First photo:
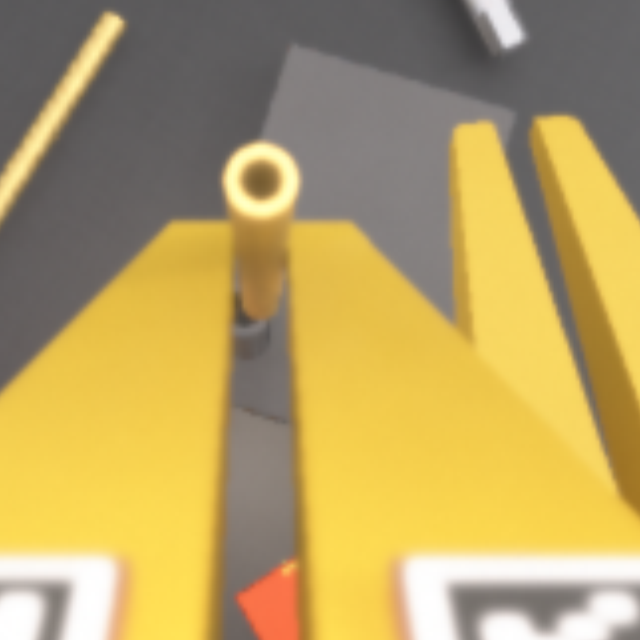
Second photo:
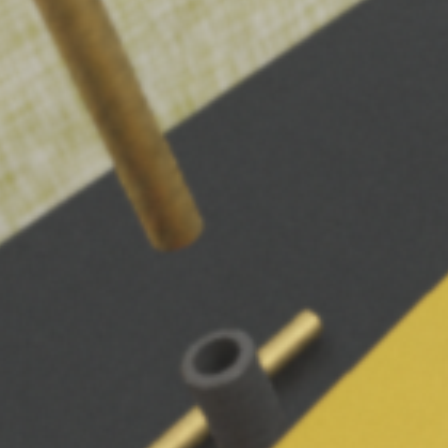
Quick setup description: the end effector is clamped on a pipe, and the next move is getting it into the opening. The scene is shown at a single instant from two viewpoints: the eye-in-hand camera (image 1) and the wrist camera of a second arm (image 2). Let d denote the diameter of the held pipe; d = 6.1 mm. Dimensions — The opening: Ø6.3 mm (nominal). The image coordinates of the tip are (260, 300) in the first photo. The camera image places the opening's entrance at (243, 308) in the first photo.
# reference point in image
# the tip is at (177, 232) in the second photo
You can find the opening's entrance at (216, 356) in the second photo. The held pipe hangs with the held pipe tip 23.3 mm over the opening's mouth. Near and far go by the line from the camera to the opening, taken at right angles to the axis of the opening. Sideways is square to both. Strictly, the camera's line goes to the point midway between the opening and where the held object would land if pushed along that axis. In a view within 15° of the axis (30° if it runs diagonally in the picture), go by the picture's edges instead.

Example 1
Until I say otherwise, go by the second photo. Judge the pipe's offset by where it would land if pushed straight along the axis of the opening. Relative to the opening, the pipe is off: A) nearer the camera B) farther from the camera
A
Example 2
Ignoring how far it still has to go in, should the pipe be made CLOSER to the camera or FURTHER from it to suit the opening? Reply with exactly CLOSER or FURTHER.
FURTHER
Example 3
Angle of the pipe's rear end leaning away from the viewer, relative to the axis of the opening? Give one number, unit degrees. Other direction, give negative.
-1
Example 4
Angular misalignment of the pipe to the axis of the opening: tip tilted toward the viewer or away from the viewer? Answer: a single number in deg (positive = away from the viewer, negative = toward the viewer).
1
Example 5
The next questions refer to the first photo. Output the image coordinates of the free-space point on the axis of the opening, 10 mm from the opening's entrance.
(243, 303)
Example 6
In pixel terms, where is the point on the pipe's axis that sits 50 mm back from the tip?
(260, 266)
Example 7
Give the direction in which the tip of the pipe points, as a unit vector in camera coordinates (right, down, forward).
[-0.01, 0.23, 0.97]
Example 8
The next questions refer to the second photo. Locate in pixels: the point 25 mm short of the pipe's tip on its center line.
(99, 65)
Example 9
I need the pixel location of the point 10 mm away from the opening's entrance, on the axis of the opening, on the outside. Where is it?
(192, 303)
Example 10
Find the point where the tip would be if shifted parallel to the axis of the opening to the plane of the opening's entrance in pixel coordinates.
(235, 361)
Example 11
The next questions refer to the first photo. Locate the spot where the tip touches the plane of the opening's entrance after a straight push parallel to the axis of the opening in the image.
(260, 313)
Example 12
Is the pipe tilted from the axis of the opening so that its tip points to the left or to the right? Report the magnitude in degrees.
0°
